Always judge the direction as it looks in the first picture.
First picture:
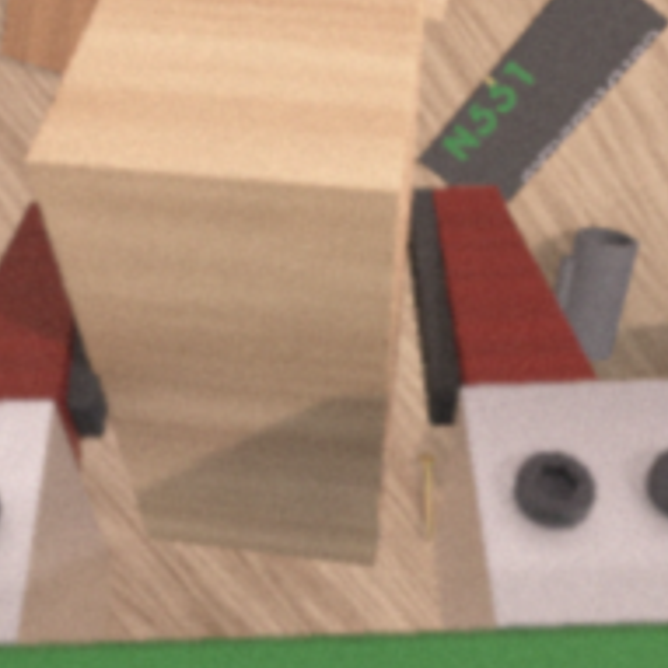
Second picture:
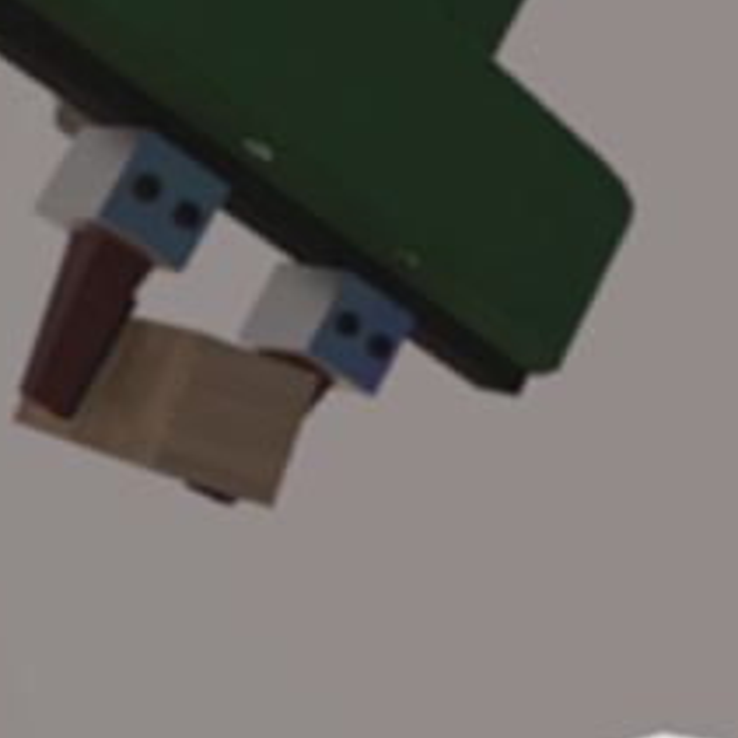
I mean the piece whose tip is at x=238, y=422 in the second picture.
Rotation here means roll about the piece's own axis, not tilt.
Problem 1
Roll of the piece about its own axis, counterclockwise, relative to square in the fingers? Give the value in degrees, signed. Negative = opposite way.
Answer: -10
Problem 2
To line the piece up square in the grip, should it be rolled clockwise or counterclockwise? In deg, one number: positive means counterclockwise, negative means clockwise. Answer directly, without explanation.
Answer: 10
